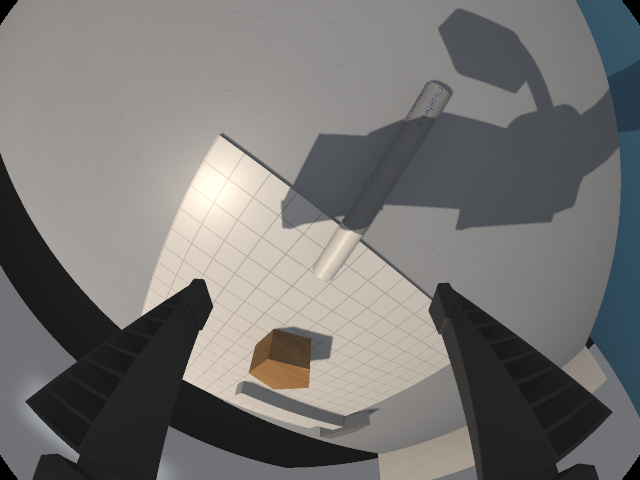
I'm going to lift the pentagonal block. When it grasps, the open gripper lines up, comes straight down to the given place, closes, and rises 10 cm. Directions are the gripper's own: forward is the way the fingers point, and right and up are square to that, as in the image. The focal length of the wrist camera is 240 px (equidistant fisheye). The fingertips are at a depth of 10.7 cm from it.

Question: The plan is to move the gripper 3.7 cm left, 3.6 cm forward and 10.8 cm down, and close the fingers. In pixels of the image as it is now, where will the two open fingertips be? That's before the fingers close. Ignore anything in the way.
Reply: [220, 353] and [340, 361]

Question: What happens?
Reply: It's held firmly, and lifts cleanly.
